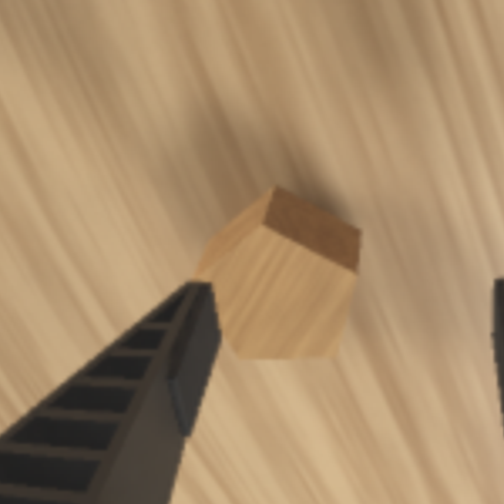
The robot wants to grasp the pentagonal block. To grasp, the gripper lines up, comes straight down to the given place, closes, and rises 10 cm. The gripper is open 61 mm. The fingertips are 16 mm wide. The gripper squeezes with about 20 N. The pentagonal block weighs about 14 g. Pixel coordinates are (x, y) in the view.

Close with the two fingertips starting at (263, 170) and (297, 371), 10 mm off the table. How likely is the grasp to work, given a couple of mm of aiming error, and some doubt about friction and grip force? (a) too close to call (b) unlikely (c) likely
c
